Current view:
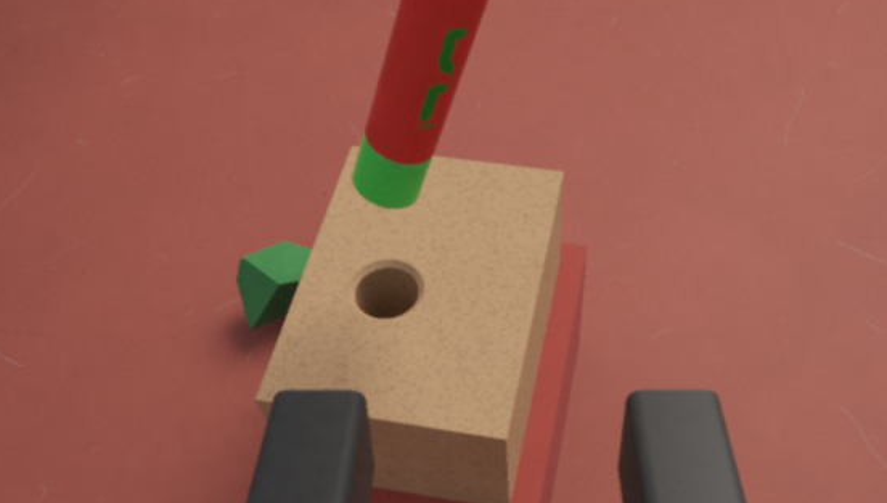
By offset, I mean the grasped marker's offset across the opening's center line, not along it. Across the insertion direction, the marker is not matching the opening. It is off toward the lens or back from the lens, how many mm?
Back from the lens, 1.3 mm.
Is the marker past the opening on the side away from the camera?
Yes
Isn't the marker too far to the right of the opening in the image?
Yes
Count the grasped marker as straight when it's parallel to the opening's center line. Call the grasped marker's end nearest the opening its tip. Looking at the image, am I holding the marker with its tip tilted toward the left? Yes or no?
Yes
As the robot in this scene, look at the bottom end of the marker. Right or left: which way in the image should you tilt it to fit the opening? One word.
right
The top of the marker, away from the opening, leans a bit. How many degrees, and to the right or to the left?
21° to the right
